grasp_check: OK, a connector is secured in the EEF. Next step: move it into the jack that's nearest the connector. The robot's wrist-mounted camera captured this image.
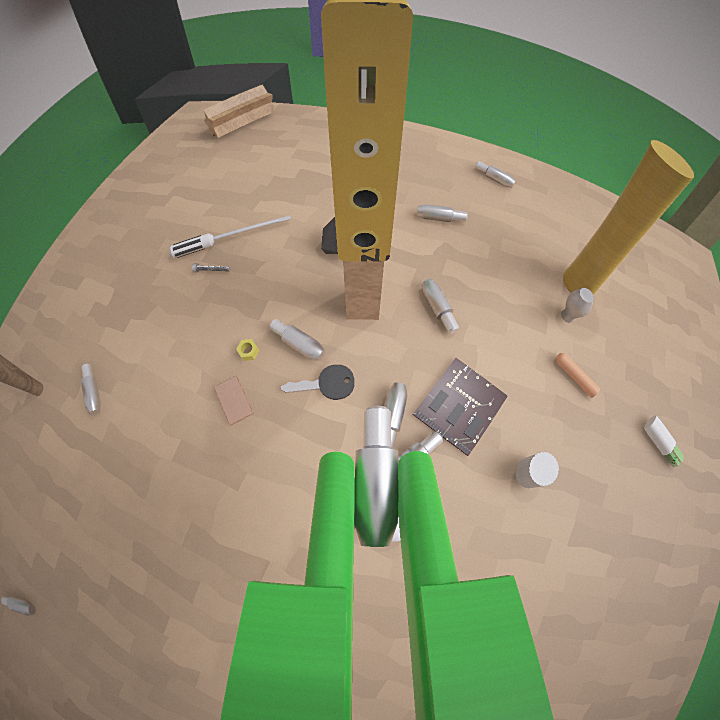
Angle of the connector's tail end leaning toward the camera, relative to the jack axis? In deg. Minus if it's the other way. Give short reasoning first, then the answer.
If it were straight, the connector would be seen about 75° from end-on
It's seen about 73° from end-on
Its tail end leans 75 - 73 = 2° toward the camera, so its tip points away from the camera
Answer: 2

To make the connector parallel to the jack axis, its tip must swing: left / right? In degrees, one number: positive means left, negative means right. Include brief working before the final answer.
Tip at (377, 408)
30 mm back along its center line: (376, 503)
If it were straight, that would be at (377, 503)
The difference has a component of 1.4 px left
At about 3.35 px/mm, that's 1.4 / 3.35 = 0.4 mm
Its tail end leans asin(0.4 / 30) = 1° that way, so its tip points right
Answer: 1
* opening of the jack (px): (364, 240)
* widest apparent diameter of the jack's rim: 22 px
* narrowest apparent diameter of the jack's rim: 14 px
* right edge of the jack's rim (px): (375, 240)
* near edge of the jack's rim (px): (364, 232)
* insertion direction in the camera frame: [0.01, -0.92, 0.39]
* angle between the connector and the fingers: 39 degrees
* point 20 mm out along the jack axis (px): (364, 279)
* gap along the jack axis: 70.4 mm
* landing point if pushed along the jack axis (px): (375, 237)
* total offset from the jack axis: 4.6 mm
